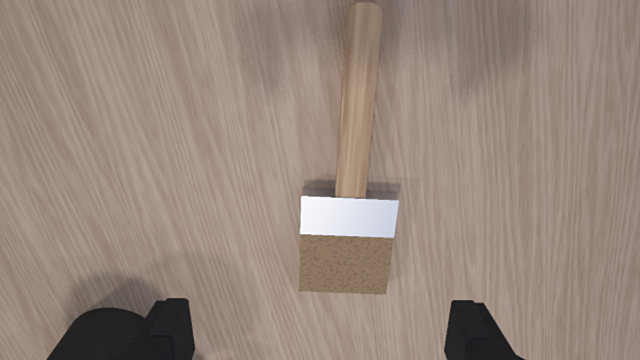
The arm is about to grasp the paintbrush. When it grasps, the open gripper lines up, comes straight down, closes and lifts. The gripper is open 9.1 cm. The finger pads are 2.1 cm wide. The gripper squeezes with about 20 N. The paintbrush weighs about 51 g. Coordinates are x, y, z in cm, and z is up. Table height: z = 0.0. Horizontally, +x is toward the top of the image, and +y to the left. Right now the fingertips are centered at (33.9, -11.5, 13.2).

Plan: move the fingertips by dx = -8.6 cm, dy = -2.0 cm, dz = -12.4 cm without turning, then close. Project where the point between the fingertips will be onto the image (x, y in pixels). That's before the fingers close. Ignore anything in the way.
(350, 296)

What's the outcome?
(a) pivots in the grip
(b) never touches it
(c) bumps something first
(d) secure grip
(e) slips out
d

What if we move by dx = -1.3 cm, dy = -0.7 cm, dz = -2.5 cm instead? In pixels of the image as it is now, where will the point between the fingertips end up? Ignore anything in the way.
(337, 308)

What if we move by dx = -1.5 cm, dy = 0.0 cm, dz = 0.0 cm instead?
(319, 357)

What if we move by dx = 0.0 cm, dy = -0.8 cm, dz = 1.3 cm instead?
(344, 353)

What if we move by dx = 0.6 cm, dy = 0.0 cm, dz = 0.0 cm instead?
(319, 312)

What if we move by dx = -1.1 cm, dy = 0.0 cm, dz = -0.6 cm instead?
(319, 335)
